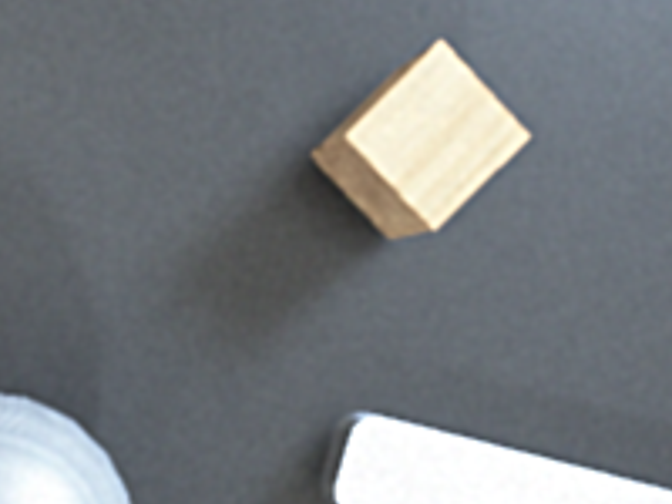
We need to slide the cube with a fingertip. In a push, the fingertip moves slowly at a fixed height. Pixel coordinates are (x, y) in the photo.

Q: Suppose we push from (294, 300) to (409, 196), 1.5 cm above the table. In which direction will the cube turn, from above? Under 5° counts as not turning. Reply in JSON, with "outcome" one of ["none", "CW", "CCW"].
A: {"outcome": "CCW"}
